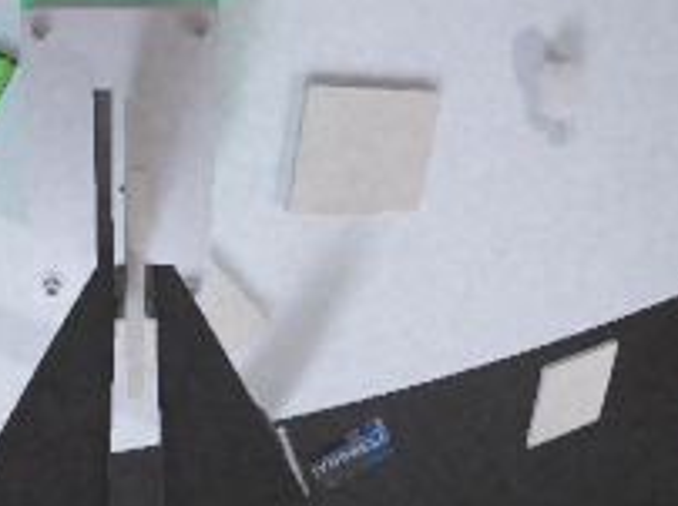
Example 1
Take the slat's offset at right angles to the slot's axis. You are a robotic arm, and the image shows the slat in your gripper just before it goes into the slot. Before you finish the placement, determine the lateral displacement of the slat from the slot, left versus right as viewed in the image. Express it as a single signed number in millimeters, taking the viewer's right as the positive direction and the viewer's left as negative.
+8 mm
